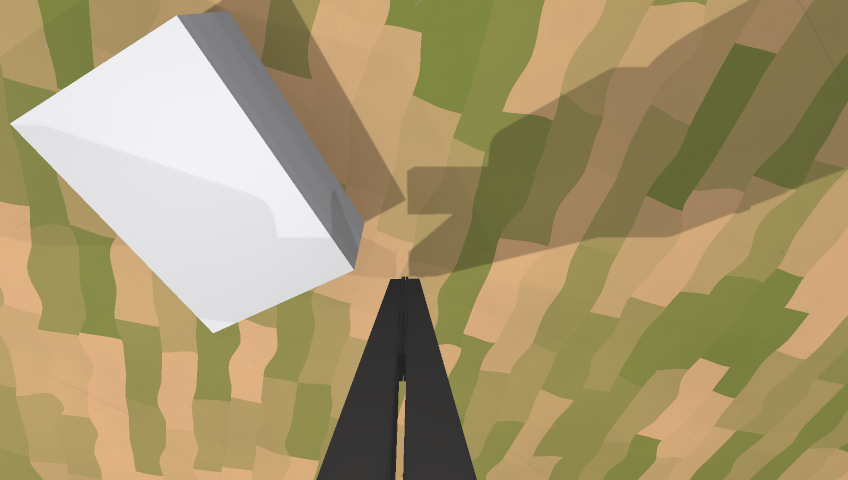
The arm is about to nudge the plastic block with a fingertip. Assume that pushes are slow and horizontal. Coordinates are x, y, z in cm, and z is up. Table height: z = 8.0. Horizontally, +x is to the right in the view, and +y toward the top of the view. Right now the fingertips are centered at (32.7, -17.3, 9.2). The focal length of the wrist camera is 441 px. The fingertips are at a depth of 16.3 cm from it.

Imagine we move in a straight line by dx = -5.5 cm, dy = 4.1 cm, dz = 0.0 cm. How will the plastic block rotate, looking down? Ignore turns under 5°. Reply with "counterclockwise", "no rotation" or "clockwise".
no rotation

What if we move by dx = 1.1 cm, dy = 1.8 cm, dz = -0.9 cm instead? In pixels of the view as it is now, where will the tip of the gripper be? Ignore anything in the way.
(433, 235)

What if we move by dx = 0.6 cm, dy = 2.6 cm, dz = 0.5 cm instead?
(420, 234)

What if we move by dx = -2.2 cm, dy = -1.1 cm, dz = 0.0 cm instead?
(349, 313)

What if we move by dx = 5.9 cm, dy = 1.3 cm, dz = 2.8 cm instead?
(598, 306)

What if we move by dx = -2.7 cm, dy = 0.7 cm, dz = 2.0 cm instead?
(319, 308)
